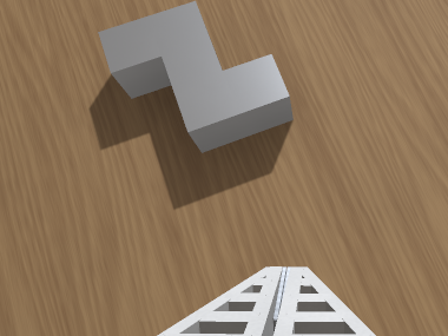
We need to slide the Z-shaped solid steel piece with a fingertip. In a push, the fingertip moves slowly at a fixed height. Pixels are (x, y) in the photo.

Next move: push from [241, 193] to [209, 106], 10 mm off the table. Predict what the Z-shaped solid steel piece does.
It slides along with almost no turn.
